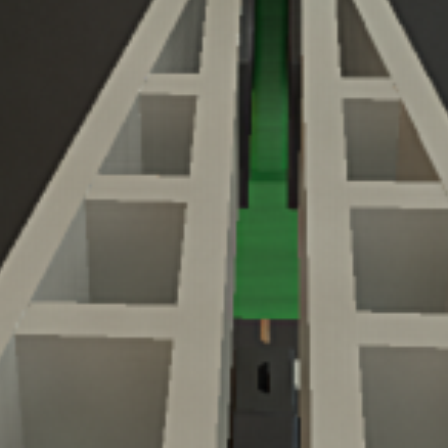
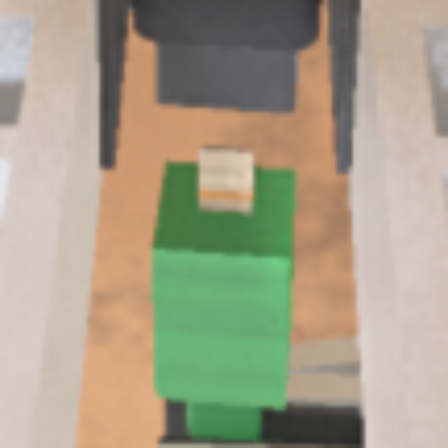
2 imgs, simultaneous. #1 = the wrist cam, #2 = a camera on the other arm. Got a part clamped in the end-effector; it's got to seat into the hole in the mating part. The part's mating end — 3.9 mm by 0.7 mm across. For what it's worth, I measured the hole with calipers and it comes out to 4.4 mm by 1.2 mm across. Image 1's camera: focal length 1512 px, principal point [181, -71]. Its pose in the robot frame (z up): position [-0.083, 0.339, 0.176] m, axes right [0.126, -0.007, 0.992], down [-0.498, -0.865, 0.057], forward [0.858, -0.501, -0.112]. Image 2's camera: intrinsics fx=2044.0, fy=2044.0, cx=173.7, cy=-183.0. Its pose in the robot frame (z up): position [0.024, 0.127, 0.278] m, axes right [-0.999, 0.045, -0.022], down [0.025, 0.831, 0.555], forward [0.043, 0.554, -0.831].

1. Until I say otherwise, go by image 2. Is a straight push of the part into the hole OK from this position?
Yes. It's lined up and straight, so push it straight in.
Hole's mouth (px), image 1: [263, 377]
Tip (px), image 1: [264, 329]
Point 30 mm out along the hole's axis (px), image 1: [267, 135]
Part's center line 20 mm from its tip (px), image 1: [267, 166]
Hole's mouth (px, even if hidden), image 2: [228, 82]
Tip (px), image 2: [225, 148]
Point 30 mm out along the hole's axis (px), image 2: [226, 370]
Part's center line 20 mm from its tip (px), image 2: [225, 338]
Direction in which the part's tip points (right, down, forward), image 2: [-0.01, -0.83, -0.56]
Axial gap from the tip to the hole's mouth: 6.3 mm
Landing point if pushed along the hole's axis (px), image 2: [226, 82]
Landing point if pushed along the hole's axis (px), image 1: [263, 376]
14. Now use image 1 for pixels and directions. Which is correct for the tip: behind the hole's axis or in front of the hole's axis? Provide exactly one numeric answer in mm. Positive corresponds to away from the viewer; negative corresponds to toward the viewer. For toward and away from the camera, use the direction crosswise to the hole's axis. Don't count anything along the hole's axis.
0.2
